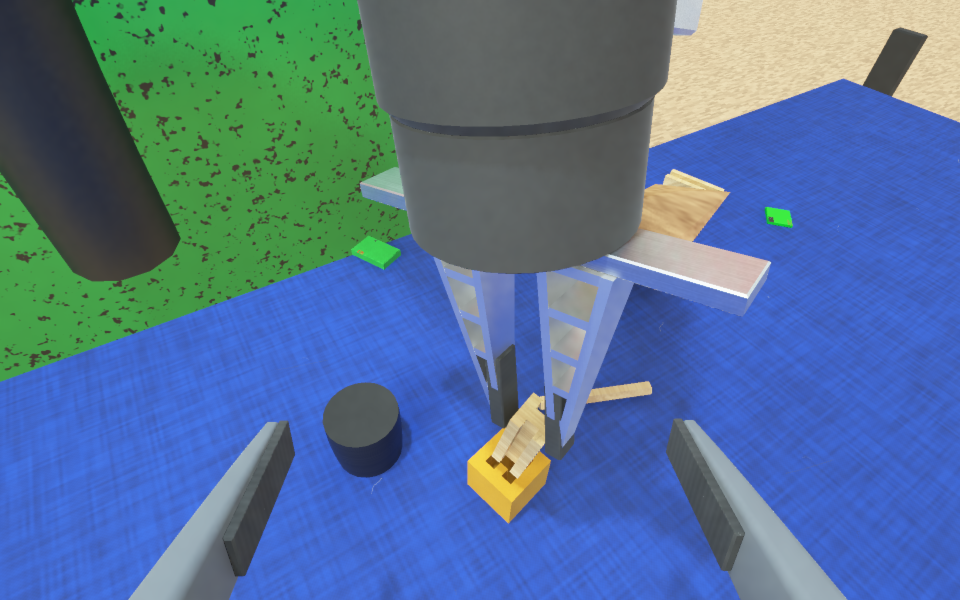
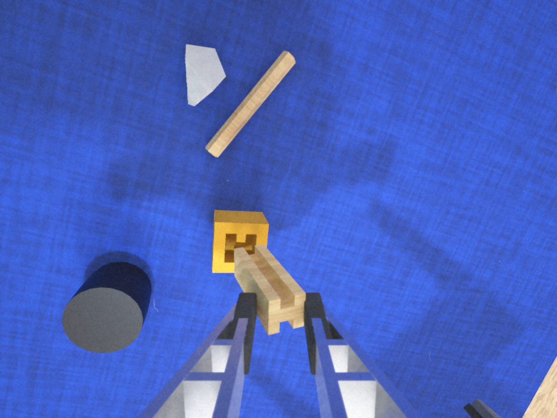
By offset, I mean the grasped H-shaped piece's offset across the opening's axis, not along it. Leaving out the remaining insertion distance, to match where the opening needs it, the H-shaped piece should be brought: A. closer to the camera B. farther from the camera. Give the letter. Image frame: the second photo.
A

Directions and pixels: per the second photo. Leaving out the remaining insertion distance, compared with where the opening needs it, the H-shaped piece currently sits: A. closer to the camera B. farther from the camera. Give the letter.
B

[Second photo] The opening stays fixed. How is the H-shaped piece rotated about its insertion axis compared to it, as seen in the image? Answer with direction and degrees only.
counterclockwise 5 degrees

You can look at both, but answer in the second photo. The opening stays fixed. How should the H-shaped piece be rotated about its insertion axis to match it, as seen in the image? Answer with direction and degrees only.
clockwise 5 degrees

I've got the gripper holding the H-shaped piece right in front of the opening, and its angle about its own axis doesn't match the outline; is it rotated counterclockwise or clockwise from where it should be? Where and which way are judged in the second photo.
It's rotated 5° counterclockwise from where it should be.

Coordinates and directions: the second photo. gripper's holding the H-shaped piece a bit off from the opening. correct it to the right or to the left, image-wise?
to the left

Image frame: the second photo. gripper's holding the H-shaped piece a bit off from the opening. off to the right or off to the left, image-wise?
to the right

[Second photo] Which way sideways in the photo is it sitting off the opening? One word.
right

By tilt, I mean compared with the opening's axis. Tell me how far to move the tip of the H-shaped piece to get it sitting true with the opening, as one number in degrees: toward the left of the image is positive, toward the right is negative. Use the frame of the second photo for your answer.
-11°

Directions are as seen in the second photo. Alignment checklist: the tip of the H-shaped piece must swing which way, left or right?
right

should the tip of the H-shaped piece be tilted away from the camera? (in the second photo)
yes

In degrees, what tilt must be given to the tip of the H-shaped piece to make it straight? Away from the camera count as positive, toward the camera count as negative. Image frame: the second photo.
+7°
